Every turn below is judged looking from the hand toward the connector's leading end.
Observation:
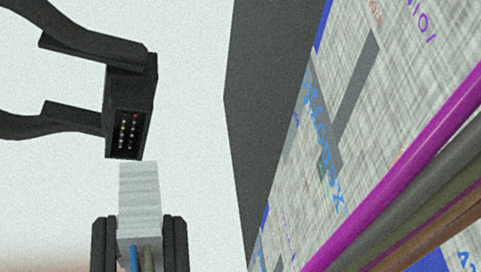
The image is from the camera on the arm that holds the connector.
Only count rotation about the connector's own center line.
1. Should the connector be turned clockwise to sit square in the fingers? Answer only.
Yes
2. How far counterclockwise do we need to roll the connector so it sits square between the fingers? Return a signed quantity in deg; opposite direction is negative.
-5
